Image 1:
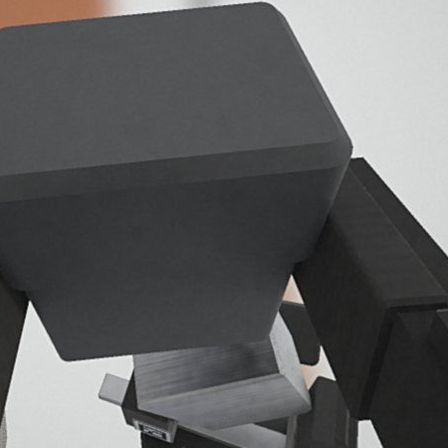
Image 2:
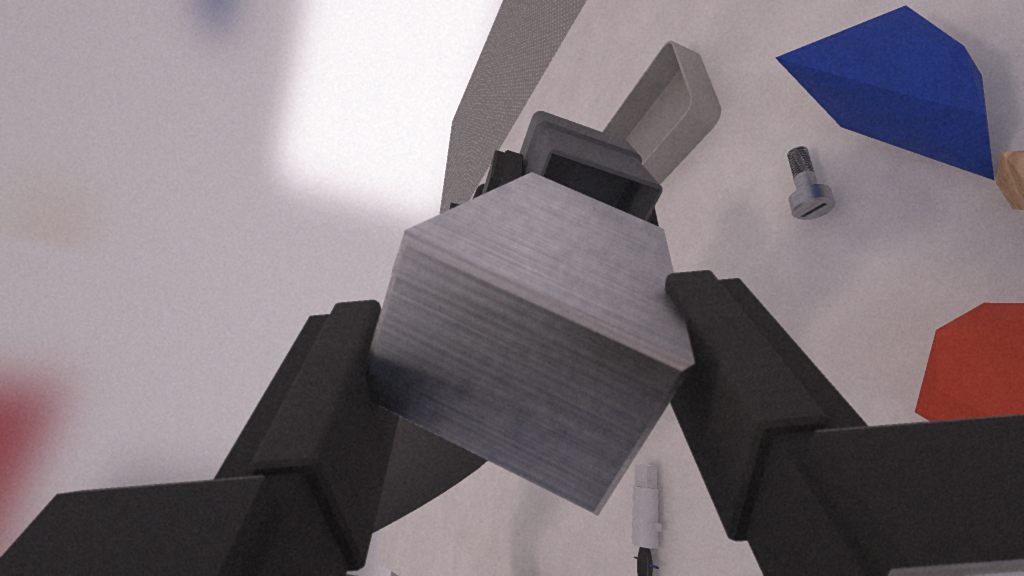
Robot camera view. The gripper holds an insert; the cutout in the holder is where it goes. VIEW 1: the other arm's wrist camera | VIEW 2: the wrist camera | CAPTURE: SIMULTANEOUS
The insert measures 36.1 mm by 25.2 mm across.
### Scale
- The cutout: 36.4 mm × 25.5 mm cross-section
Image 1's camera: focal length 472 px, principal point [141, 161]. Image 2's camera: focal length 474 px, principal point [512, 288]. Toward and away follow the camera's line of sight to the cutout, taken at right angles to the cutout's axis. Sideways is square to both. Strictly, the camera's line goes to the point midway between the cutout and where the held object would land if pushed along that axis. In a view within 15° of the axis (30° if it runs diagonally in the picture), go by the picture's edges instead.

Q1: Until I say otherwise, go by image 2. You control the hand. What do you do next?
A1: Swing the insert's tail end 10° right and 18° to the far side, pivoting on its leading end. Move the insert 0.71 cm right and 0.55 cm to the far side. Then slide it straight in.
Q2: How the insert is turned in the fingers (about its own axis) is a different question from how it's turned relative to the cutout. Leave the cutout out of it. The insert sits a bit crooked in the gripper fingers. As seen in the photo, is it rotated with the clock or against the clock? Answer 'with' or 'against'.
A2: with
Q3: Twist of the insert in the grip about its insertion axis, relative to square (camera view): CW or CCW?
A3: CW
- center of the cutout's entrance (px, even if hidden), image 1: [157, 281]
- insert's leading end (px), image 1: [197, 337]
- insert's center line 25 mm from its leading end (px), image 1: [221, 357]
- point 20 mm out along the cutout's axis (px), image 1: [160, 322]
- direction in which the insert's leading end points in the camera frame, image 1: [-0.37, -0.51, -0.77]
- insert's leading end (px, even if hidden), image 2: [577, 243]
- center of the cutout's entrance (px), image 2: [590, 208]
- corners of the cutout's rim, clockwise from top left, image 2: [552, 153], [659, 189], [624, 258], [523, 227]
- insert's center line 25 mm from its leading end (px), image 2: [563, 270]
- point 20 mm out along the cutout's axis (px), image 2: [602, 235]
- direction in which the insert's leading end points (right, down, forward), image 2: [0.25, -0.32, 0.92]
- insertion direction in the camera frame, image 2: [-0.03, -0.52, 0.85]
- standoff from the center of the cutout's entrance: 2.94 cm
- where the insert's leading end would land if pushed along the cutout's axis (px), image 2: [563, 202]
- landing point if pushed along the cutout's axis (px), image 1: [202, 280]
